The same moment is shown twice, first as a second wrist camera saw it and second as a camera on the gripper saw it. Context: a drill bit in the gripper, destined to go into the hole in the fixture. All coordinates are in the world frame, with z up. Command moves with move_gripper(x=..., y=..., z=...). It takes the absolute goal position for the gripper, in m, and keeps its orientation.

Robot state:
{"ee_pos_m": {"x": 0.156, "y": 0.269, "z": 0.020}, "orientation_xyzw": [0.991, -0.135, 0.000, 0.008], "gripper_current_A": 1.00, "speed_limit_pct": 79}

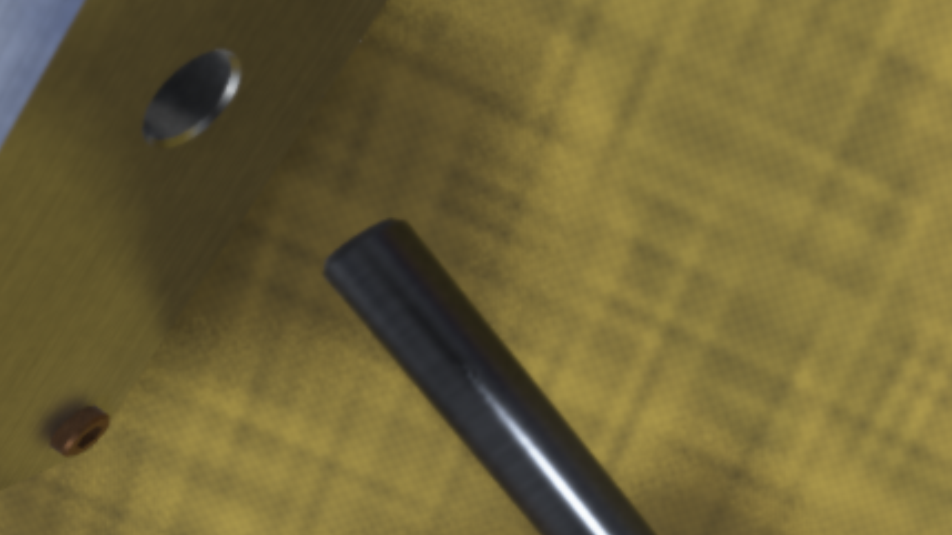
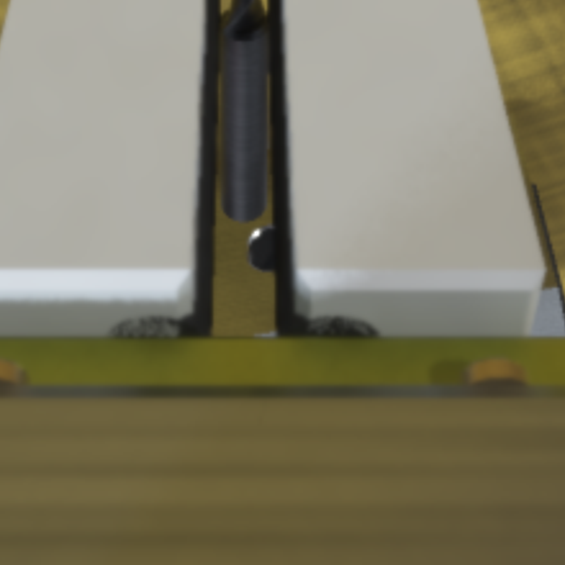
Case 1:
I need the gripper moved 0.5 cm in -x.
move_gripper(x=0.151, y=0.269, z=0.020)
